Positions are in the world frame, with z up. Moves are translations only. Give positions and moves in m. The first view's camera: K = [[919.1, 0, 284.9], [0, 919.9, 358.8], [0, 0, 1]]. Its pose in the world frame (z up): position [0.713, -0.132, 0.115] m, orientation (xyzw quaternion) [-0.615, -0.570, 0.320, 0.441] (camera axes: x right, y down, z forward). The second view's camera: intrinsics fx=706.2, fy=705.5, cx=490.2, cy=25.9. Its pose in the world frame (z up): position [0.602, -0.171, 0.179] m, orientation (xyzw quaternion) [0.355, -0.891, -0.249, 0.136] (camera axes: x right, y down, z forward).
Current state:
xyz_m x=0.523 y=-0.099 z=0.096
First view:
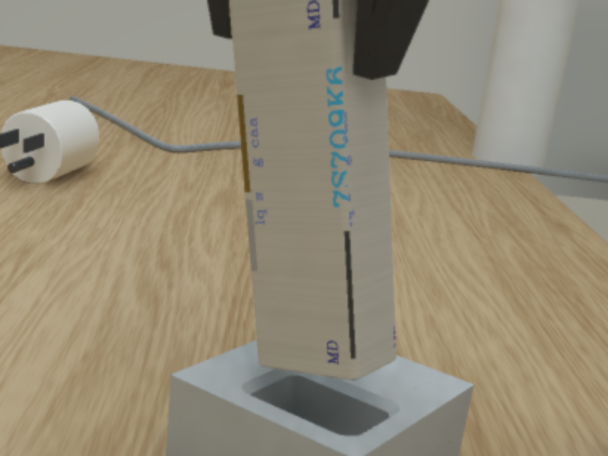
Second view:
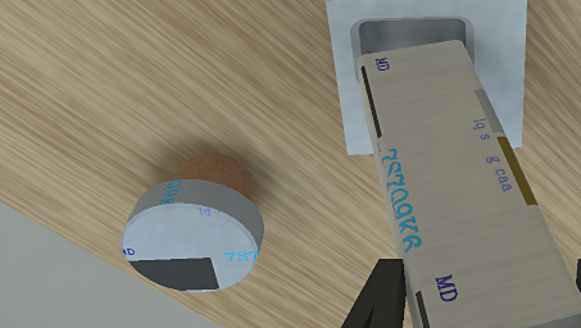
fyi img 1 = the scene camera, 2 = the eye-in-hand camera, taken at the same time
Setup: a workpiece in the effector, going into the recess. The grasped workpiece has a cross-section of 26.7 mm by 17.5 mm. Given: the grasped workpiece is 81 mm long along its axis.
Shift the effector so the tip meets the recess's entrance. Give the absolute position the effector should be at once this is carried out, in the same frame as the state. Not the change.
x=0.523 y=-0.099 z=0.088
